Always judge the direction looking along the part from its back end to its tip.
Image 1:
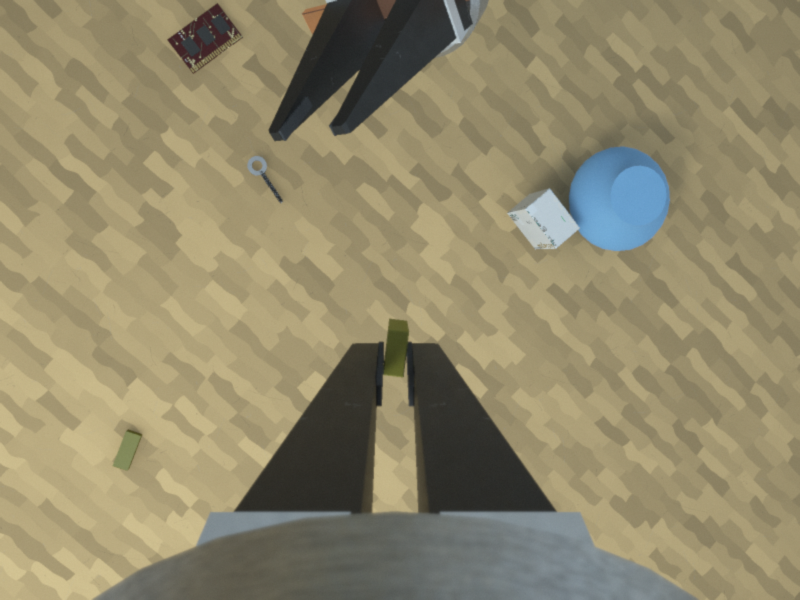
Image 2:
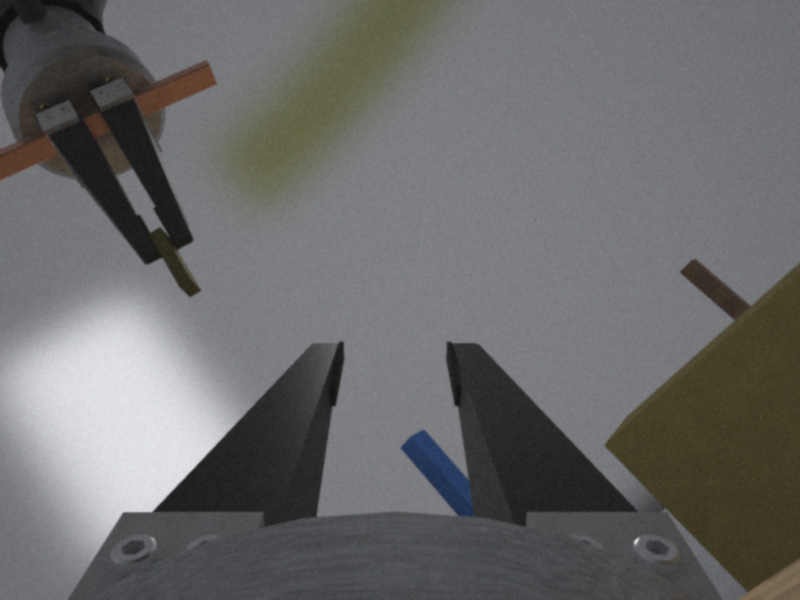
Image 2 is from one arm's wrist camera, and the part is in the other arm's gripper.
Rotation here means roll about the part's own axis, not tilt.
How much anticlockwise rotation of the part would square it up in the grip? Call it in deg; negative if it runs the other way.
6.9
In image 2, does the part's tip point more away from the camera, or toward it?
toward
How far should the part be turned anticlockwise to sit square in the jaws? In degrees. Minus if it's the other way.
6.9
